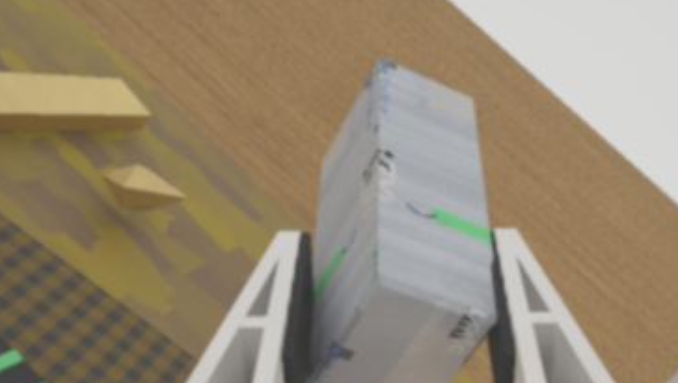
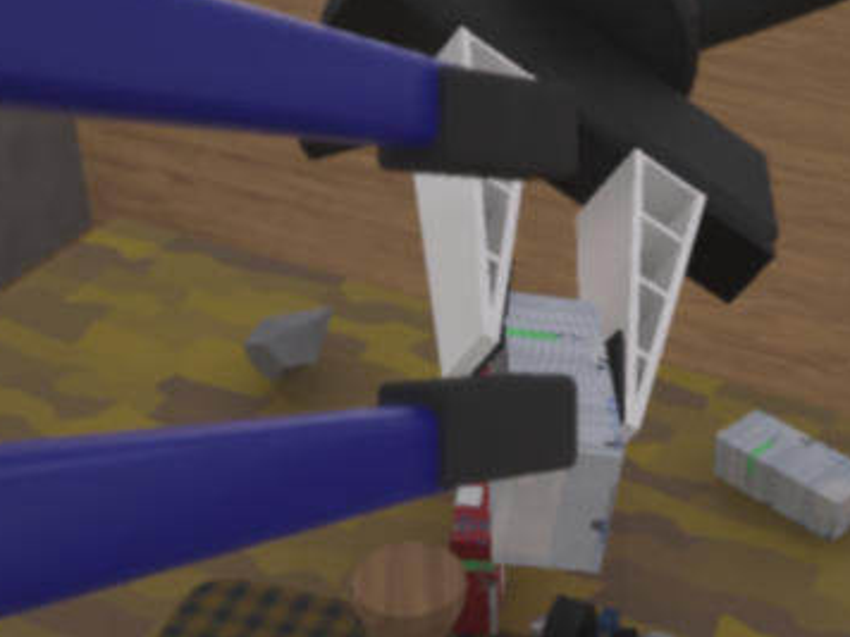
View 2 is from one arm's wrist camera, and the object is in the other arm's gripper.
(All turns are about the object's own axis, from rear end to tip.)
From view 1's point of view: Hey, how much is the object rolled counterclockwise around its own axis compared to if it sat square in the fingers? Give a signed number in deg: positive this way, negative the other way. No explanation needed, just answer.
-27

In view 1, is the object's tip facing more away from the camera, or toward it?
Away
